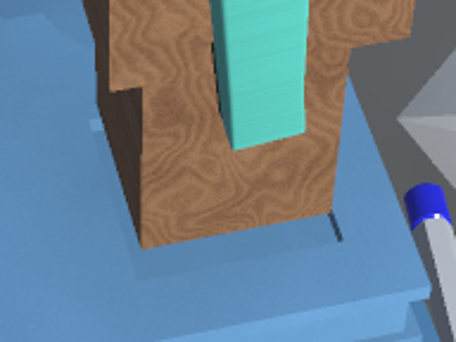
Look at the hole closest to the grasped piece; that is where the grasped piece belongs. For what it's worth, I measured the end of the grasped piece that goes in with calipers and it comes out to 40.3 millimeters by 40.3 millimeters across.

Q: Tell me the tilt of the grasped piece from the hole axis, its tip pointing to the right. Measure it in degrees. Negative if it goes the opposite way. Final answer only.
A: 0
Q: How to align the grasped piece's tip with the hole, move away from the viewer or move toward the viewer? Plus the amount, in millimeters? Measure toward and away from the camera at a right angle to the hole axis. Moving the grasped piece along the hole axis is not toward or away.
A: Toward, 1.4 mm
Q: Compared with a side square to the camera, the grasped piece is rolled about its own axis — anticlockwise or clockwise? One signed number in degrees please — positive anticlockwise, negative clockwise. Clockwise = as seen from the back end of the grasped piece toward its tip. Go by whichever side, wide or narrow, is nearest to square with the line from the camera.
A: 17
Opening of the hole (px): (213, 179)
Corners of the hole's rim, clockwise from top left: (88, 119), (285, 83), (343, 241), (137, 281)
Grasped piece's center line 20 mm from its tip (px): (214, 98)
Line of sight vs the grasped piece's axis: 39°
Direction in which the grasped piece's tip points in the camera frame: [-0.01, 0.61, 0.80]
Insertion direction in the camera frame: [-0.01, 0.61, 0.80]
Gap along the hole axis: 4.6 mm
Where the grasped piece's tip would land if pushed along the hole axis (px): (210, 173)
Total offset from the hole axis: 1.6 mm
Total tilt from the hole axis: 0°
